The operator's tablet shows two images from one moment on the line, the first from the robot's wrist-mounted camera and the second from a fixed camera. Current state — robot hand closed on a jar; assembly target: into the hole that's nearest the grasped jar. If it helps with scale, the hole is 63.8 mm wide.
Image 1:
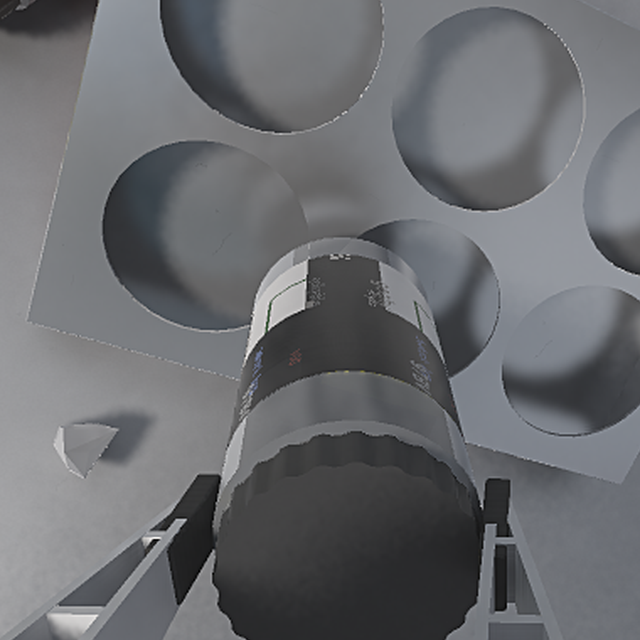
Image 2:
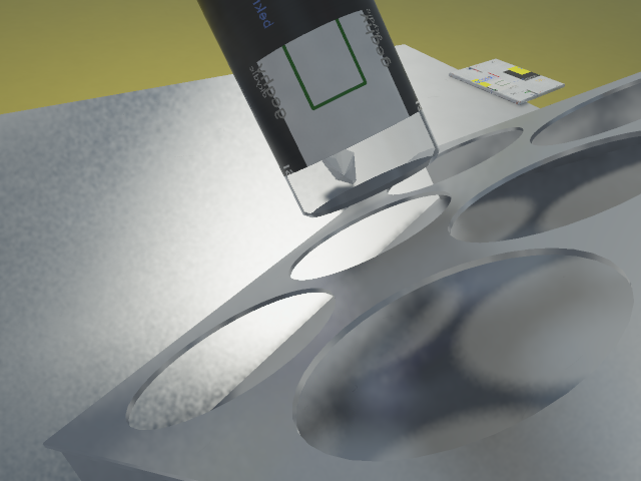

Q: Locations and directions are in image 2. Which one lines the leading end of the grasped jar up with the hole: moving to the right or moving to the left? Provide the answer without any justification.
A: Left
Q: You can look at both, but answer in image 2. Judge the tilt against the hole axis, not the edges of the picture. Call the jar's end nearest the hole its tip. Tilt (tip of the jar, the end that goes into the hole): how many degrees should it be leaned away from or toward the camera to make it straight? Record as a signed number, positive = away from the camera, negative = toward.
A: 2.7°
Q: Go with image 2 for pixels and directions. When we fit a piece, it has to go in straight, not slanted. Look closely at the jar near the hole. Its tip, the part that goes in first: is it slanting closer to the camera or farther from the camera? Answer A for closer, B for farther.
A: A
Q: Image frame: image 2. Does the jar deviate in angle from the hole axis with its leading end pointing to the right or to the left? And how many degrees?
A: 1.0° left
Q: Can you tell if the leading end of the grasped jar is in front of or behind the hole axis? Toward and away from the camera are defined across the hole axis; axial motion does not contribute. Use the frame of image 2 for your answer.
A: Behind
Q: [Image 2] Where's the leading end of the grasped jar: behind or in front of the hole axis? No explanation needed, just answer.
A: Behind
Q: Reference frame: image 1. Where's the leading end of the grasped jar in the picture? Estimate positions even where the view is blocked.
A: (343, 320)
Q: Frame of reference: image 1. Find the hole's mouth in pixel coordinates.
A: (411, 308)
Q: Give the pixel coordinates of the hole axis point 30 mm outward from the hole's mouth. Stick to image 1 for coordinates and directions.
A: (423, 343)
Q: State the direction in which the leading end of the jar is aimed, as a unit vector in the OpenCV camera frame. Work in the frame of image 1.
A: [-0.17, -0.49, 0.86]
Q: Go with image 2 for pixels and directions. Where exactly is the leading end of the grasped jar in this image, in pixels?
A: (371, 186)
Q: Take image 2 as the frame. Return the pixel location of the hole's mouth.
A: (367, 233)
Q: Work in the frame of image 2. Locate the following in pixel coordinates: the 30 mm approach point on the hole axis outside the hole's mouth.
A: (329, 157)
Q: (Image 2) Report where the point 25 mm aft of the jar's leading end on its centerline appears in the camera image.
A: (344, 127)
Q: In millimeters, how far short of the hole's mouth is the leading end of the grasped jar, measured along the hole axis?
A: 11 mm
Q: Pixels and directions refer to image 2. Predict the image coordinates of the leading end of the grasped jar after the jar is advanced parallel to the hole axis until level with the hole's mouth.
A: (383, 210)
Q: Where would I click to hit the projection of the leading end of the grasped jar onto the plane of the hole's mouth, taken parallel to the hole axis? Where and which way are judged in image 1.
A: (341, 307)
